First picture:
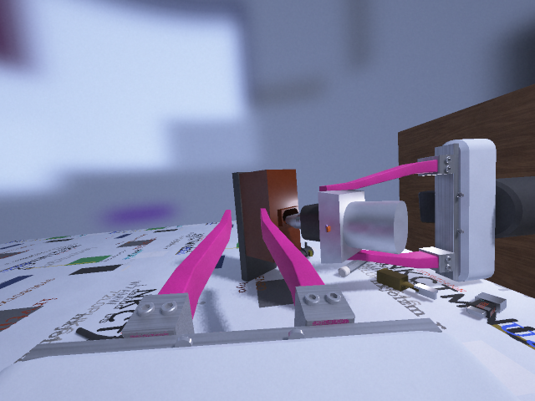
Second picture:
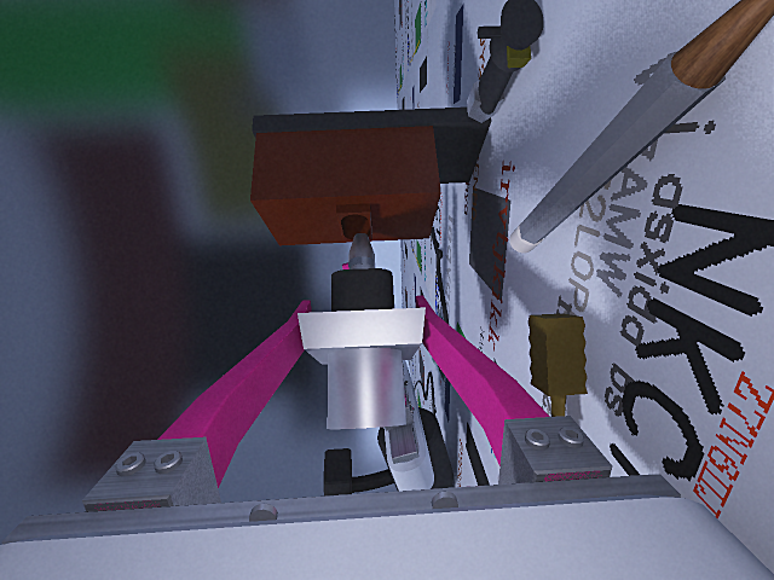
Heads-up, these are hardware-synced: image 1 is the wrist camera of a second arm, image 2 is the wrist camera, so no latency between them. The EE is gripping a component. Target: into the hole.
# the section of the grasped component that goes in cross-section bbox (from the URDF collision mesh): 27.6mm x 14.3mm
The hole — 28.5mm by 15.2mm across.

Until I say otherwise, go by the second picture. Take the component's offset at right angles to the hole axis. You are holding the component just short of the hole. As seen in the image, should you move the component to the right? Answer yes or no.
No

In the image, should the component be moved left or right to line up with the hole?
Left

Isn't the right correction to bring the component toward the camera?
Yes

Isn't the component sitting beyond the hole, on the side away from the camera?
Yes

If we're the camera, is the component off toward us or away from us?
away from us
